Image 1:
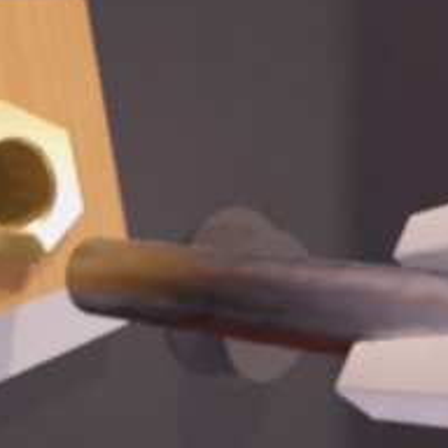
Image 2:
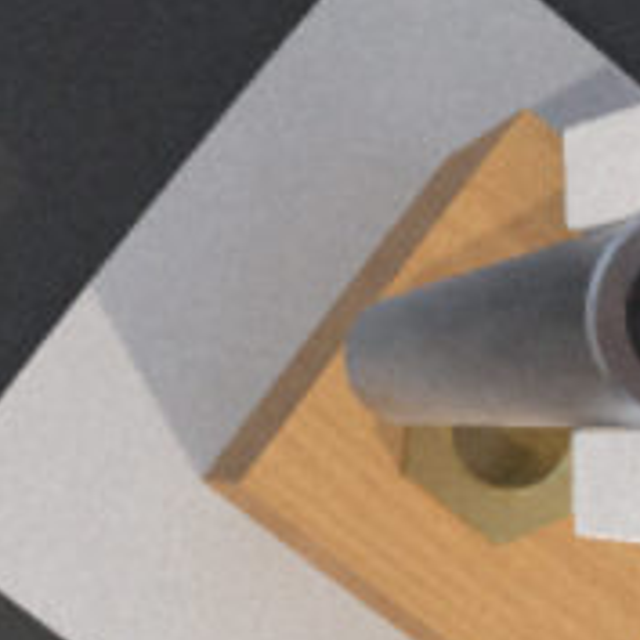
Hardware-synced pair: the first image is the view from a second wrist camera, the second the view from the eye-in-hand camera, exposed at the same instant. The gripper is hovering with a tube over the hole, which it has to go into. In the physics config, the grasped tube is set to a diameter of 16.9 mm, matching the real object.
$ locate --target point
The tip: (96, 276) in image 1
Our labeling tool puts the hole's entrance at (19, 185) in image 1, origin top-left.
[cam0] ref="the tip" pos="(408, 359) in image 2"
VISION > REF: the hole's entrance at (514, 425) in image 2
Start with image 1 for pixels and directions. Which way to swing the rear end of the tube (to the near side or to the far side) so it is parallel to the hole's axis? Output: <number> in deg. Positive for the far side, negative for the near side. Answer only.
-1

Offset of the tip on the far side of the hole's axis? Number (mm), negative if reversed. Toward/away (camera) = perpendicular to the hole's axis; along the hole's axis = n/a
11.2

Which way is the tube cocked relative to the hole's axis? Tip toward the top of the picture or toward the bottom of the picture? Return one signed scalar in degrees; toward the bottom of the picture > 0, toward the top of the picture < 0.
1
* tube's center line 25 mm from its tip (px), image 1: (185, 288)
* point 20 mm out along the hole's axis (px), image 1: (84, 190)
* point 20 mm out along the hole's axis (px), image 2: (564, 422)
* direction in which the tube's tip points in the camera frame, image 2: [-0.29, -0.02, 0.96]
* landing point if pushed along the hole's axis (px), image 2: (384, 364)
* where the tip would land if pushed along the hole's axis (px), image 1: (56, 270)

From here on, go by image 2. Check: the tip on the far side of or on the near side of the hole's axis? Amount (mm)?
near side, 17.3 mm

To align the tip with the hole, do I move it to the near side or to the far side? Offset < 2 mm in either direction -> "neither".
far side
